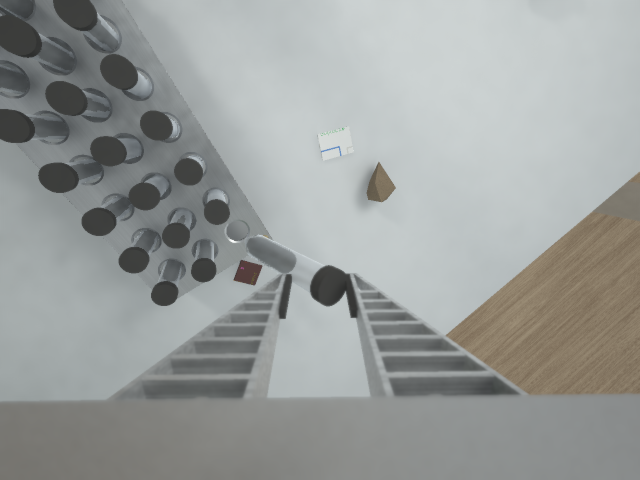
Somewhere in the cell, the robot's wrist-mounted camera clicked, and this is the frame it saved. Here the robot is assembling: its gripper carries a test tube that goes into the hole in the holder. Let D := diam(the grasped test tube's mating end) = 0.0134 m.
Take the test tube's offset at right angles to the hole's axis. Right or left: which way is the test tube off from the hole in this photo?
It's off to the right.

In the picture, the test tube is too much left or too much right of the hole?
Too much right

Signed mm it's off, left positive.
-4 mm

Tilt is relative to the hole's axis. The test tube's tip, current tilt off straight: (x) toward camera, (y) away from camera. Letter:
x

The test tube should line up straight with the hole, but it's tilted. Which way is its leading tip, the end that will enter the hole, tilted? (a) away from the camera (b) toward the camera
b

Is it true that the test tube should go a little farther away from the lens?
Yes

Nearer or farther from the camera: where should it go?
farther

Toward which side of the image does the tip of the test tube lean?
Left

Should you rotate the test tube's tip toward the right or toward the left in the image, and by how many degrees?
Toward the right, 21°

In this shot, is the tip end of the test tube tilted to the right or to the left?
It's tilted to the left.
